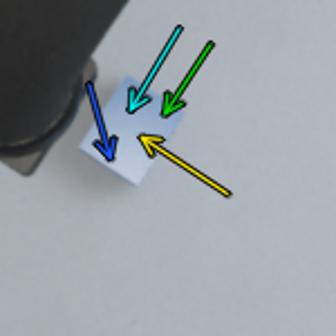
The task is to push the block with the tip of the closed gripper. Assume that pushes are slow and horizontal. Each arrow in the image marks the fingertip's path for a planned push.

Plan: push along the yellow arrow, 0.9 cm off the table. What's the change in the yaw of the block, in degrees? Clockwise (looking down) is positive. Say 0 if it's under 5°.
0
